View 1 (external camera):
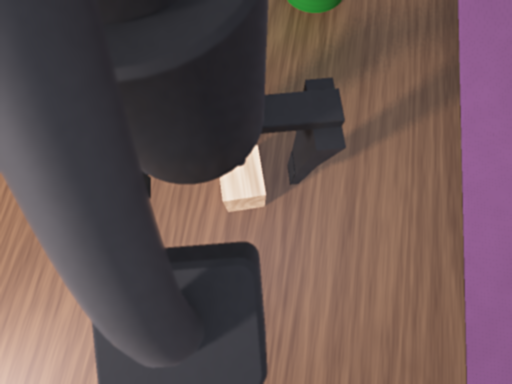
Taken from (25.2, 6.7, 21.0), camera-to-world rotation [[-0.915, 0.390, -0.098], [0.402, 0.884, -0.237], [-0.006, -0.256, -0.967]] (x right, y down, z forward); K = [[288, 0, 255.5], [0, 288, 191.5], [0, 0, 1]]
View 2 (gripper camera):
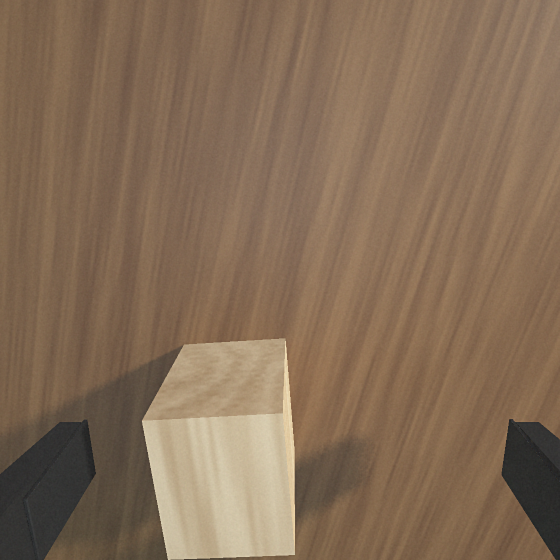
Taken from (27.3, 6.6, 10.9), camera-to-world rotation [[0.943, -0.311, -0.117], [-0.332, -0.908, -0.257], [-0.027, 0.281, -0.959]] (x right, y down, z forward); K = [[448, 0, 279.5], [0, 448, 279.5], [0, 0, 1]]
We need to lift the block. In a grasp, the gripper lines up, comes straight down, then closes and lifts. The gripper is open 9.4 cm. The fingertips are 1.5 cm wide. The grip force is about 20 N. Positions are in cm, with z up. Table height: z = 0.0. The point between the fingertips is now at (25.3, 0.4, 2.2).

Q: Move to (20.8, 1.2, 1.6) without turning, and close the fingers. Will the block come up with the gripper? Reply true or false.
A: true

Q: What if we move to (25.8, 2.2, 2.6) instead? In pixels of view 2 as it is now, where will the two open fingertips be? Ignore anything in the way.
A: (67, 386) and (522, 385)

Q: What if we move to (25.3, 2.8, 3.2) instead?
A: (15, 383) and (505, 382)

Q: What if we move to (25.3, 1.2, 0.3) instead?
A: (108, 378) and (466, 377)
